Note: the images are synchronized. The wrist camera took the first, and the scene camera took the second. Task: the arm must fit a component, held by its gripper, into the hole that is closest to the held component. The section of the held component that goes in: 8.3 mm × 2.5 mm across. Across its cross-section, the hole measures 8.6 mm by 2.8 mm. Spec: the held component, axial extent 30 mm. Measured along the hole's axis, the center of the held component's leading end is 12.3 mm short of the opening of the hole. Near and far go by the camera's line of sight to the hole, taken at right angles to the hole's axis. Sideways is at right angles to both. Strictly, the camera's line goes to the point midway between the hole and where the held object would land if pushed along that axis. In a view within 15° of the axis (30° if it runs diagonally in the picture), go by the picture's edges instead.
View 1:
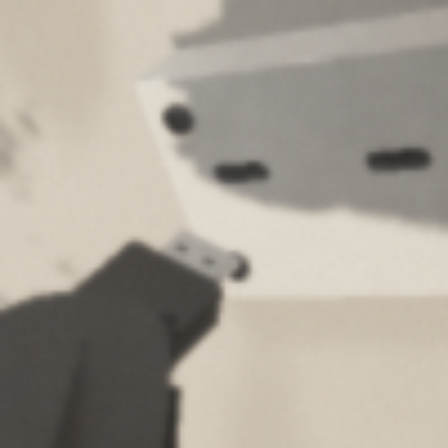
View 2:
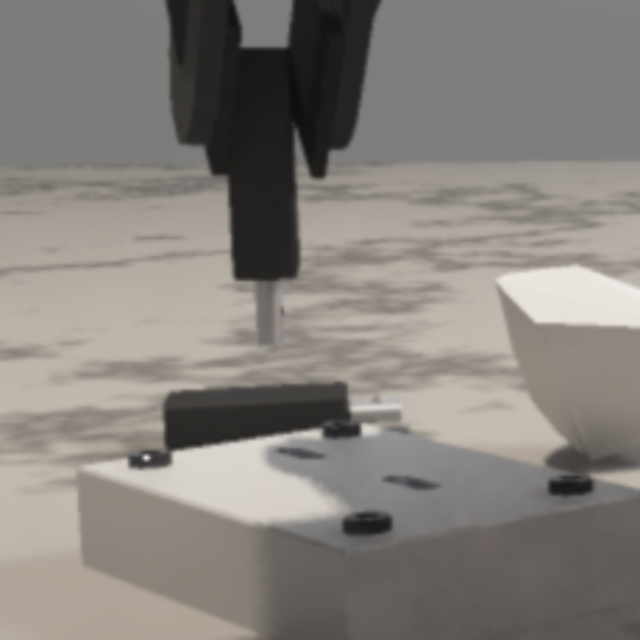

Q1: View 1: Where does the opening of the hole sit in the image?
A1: (240, 172)
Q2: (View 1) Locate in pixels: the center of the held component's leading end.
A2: (209, 248)
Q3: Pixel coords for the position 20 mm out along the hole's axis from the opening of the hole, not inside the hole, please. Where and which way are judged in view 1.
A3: (154, 259)
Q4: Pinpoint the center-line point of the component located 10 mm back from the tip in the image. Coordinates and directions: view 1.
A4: (161, 294)
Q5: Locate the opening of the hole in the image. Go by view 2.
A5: (300, 453)
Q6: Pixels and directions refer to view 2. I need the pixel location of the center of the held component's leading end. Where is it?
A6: (271, 343)
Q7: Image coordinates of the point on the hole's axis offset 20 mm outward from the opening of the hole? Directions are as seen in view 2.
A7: (290, 264)
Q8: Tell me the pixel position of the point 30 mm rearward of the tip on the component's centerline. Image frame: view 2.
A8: (256, 51)
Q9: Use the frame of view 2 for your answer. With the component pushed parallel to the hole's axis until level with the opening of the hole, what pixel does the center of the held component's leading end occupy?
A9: (277, 460)
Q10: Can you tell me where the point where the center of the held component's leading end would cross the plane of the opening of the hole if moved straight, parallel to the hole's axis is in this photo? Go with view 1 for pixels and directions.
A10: (259, 195)
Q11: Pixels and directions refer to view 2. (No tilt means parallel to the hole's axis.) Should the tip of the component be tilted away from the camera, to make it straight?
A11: Yes
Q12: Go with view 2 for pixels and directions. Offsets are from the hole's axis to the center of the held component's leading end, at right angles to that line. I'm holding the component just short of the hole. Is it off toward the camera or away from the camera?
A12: It's off toward the camera.
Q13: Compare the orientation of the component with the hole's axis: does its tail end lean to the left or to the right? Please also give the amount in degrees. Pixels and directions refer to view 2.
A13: 0°
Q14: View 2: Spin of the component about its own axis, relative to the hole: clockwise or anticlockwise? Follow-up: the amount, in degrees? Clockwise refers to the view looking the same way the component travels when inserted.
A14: clockwise, 30°
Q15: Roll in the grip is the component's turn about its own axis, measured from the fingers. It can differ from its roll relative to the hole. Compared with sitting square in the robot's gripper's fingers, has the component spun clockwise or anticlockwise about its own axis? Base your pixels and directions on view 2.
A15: clockwise
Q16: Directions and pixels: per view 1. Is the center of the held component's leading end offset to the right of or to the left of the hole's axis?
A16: right
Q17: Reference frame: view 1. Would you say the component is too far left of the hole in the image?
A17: No
